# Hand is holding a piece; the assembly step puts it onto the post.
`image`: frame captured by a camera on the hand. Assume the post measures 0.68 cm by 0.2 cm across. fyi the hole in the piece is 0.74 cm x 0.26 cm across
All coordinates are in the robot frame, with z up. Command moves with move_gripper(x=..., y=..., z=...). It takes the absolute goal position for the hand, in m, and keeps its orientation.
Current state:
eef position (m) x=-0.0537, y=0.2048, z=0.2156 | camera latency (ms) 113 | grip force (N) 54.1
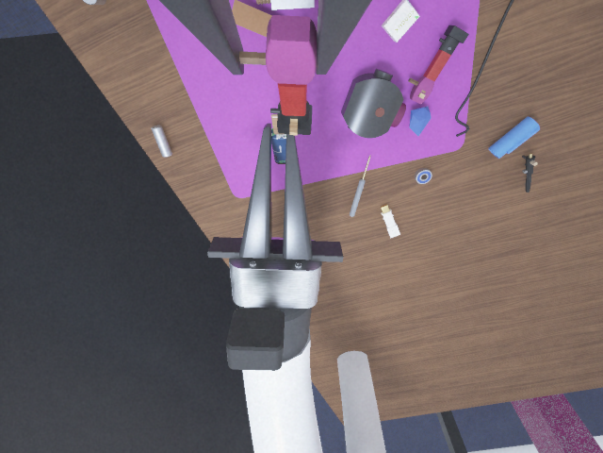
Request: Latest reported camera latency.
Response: 113 ms

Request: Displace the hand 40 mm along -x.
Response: move_gripper(x=-0.0937, y=0.2048, z=0.2156)
